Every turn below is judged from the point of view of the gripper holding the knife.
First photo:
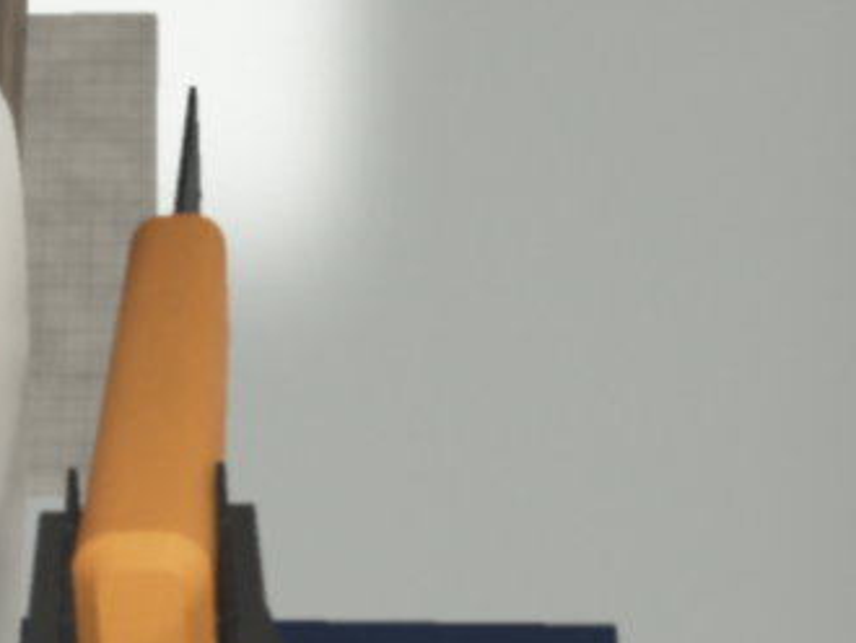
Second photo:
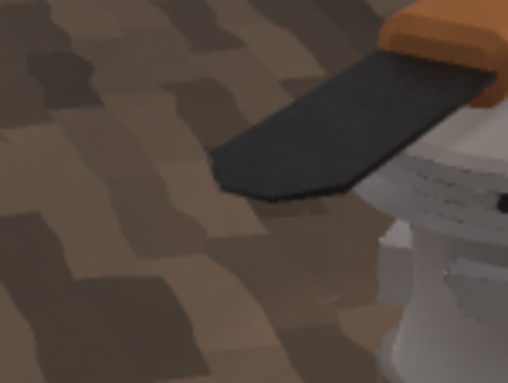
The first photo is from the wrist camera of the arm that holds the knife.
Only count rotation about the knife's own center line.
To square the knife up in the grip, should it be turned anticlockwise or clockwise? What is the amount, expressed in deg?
0 degrees
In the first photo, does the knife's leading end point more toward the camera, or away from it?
Away
